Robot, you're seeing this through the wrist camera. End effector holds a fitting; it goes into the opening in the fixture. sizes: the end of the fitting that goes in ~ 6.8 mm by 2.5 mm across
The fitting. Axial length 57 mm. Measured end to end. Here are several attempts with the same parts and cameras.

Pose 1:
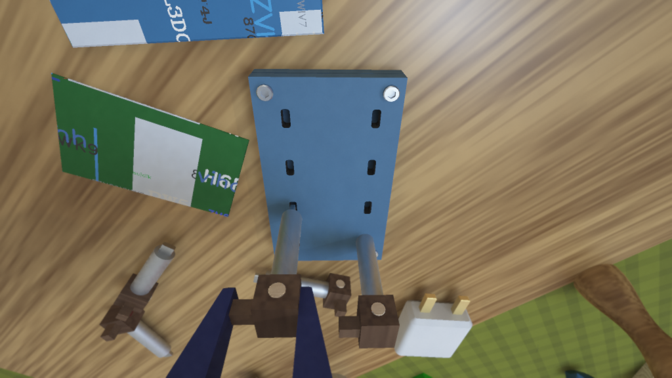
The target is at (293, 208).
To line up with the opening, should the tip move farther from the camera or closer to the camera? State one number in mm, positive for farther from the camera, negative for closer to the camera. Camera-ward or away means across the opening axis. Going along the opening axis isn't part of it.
0.0
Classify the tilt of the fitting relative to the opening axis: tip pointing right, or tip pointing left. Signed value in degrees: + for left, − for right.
0
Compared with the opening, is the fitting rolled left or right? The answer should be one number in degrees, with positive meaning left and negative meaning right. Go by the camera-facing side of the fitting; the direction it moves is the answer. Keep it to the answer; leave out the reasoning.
0
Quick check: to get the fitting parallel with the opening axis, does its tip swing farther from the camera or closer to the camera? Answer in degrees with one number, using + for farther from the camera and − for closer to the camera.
0

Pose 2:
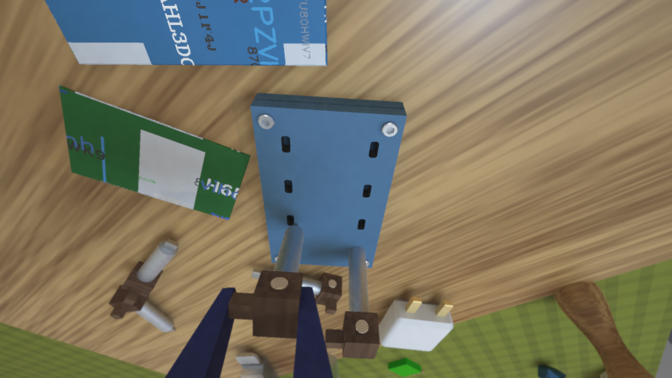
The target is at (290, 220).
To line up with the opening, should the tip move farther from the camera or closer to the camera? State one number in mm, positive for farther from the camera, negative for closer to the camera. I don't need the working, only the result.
-0.3
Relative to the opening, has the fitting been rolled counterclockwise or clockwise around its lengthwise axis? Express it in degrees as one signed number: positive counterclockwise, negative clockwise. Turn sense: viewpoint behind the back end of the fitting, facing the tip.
-2
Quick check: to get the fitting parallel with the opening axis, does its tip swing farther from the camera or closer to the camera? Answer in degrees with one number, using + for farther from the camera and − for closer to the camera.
-20

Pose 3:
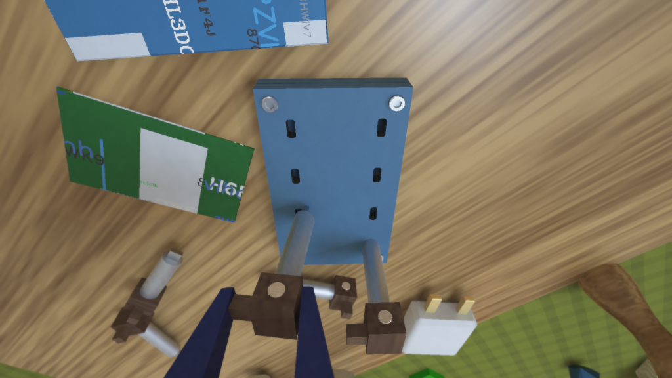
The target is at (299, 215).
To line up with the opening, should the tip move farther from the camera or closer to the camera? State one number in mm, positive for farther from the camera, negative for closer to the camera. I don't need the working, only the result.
3.1
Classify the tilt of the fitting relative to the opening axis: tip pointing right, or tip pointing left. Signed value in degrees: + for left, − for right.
-8
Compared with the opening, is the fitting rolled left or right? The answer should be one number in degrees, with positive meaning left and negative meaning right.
-1
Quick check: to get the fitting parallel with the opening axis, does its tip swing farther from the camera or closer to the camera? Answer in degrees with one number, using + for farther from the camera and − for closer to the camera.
-1

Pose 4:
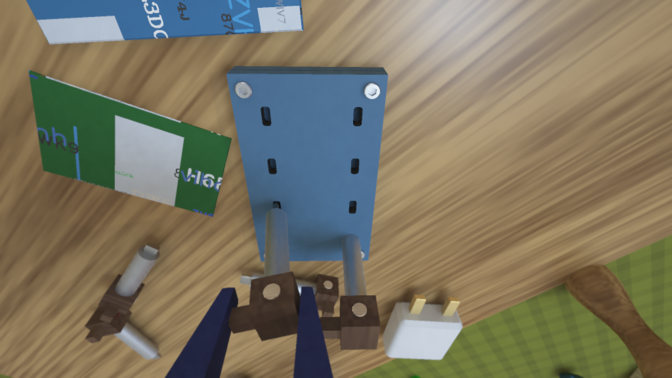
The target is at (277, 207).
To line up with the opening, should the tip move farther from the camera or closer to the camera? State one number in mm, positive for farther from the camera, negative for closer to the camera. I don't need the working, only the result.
0.0
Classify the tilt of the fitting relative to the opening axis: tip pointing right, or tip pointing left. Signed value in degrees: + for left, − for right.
8
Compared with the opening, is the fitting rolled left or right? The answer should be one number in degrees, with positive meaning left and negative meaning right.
7

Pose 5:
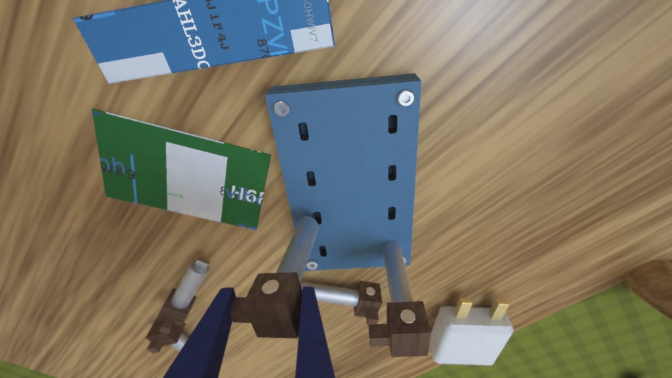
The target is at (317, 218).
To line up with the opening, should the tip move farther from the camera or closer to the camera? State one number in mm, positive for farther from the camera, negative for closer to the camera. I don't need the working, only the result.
0.4
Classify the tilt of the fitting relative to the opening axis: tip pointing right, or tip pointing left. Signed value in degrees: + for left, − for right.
-9
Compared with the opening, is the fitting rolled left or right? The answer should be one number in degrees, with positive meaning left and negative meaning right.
6
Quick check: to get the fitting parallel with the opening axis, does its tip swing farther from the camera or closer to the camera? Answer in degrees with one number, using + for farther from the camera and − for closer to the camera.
-3

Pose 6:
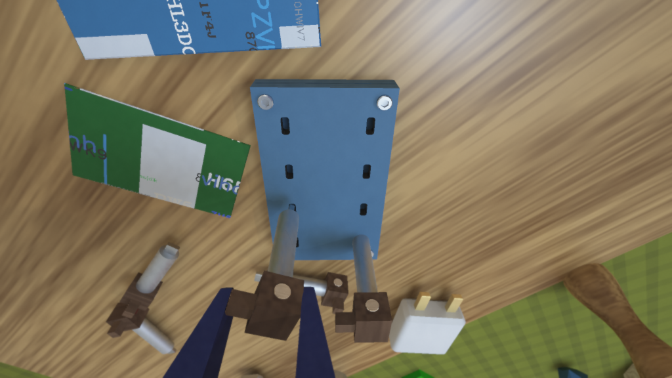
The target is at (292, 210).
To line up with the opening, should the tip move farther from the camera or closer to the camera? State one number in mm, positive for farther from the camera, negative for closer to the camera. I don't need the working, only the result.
5.1
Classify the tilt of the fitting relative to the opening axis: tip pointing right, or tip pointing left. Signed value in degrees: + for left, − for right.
0
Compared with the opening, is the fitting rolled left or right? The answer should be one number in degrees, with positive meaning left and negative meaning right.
-22
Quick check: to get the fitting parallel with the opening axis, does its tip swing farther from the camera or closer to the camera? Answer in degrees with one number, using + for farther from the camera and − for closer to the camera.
0

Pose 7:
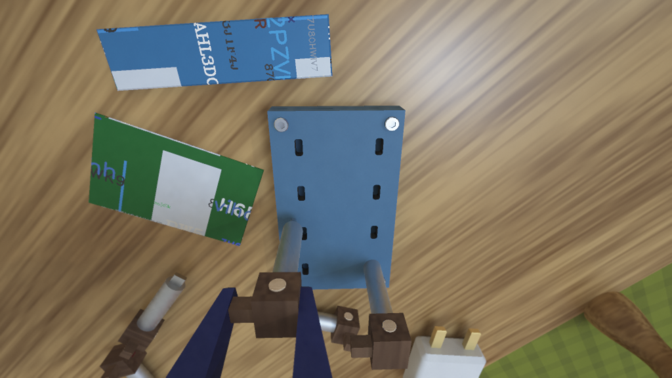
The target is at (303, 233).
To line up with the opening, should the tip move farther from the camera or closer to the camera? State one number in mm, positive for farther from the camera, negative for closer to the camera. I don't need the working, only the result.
6.1
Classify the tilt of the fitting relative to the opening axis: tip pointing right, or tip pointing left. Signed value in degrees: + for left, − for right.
0
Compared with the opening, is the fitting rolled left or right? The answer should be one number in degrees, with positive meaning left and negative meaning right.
-1
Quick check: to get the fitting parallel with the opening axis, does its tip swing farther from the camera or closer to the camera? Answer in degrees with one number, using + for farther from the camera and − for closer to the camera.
0

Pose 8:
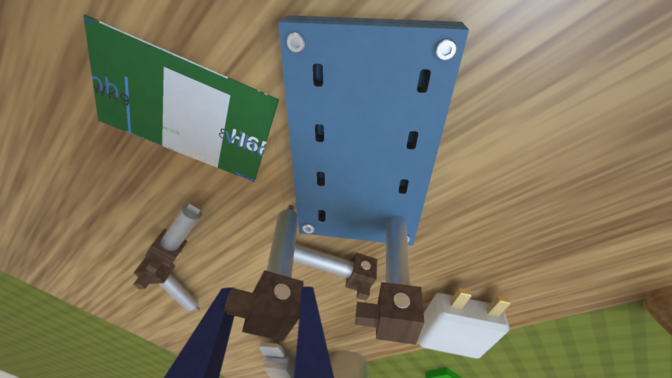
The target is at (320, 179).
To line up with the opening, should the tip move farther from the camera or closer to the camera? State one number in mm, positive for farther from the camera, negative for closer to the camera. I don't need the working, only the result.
-21.7
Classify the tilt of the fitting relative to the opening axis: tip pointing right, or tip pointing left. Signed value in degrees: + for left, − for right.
8
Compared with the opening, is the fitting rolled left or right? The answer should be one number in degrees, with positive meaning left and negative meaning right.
-25
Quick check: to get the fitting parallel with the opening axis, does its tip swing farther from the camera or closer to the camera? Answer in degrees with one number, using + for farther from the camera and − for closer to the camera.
-7
